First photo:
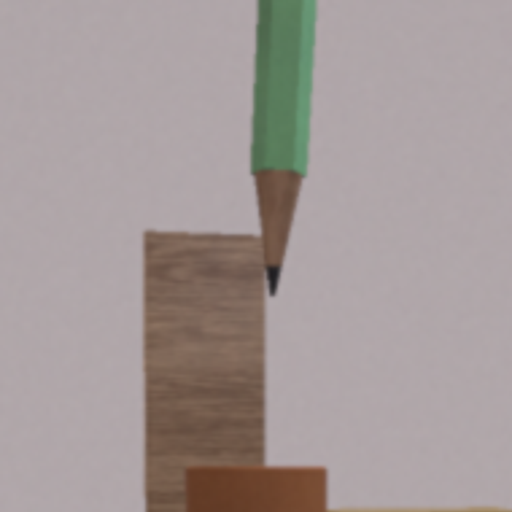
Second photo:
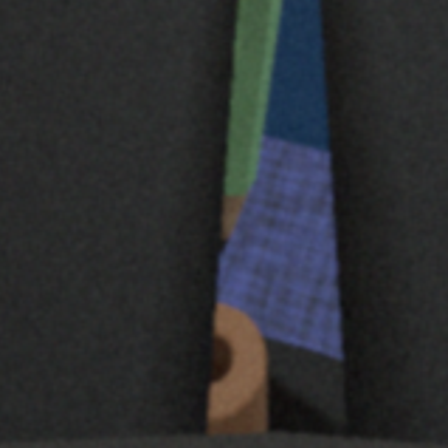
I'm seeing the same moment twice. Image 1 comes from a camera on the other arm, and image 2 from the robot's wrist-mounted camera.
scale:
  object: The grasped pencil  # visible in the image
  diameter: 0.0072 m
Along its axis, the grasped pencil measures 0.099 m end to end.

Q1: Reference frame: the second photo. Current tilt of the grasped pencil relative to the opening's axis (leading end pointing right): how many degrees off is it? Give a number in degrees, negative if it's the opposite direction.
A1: -7
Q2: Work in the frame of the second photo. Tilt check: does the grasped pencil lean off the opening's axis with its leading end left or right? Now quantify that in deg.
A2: Left, 7 degrees
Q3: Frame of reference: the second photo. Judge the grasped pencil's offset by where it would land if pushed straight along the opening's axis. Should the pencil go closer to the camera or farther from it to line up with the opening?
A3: Closer
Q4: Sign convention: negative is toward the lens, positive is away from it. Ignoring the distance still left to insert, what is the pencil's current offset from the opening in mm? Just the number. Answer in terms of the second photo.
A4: 1
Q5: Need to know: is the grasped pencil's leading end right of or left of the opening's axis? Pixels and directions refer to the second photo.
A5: Right
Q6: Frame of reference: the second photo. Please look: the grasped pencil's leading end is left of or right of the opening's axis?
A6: Right
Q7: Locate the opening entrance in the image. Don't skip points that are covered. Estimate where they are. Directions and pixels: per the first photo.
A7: (256, 466)
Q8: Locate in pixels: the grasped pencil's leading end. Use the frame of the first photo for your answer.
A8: (272, 296)
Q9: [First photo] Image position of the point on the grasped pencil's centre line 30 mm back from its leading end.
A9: (285, 42)
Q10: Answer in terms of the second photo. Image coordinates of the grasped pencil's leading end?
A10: (222, 250)
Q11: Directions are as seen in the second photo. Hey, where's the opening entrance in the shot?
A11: (208, 357)
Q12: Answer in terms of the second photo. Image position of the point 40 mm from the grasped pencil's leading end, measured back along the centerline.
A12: (250, 36)
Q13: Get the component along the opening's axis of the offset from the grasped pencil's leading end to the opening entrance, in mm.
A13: 22 mm
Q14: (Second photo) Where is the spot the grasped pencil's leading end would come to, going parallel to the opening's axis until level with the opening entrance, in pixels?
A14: (224, 350)
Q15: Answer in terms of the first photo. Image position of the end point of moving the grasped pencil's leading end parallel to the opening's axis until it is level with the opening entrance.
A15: (272, 466)
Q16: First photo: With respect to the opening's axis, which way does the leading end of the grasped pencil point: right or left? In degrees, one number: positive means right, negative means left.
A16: -3
